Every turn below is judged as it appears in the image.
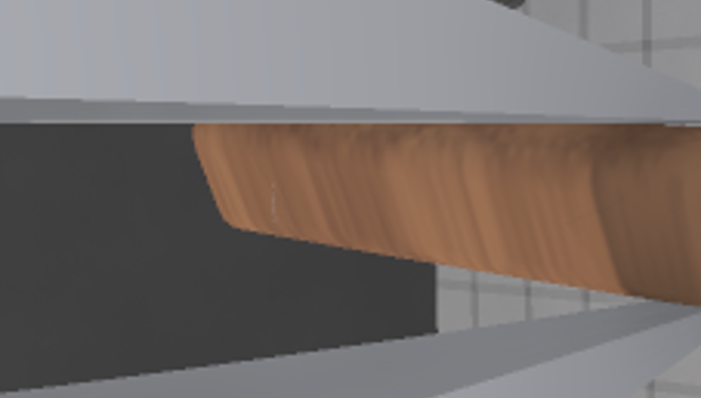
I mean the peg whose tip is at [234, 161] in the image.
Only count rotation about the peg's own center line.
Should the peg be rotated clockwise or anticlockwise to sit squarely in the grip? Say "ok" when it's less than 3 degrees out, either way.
clockwise

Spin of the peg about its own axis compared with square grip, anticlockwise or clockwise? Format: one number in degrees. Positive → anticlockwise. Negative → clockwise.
28
